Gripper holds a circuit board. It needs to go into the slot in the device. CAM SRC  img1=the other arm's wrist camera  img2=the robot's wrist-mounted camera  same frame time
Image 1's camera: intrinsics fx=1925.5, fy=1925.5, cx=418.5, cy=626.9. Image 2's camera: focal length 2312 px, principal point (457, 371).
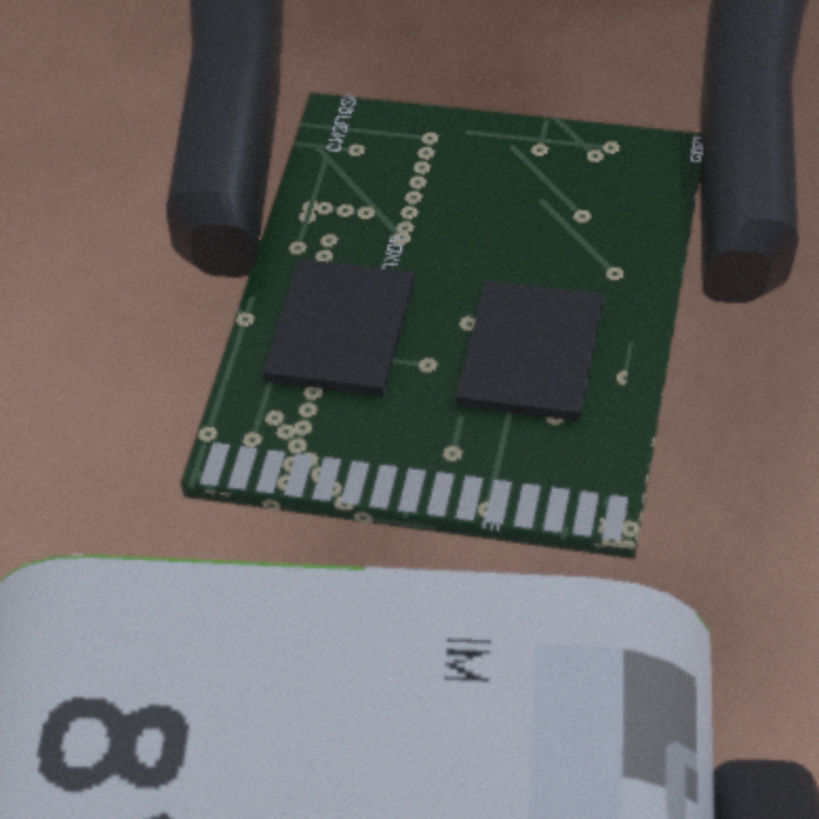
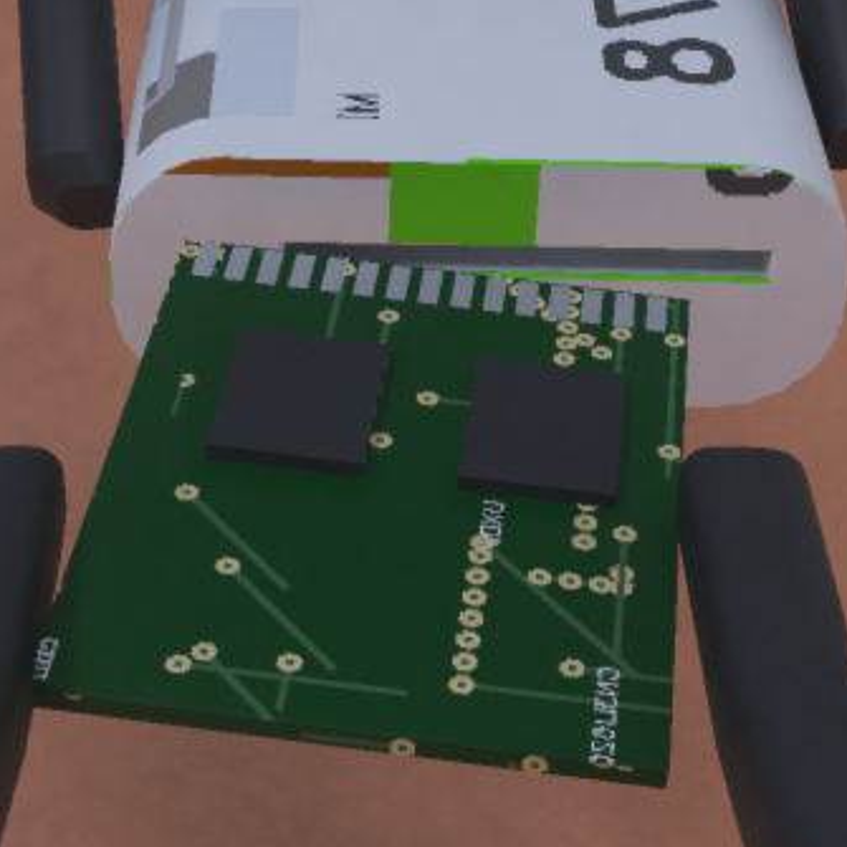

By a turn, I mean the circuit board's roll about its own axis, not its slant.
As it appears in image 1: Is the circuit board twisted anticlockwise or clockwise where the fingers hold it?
Anticlockwise
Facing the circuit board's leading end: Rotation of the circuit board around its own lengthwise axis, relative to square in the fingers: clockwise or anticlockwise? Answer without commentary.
Anticlockwise
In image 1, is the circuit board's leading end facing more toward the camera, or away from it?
Toward
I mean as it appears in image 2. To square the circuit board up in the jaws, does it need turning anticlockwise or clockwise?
Anticlockwise
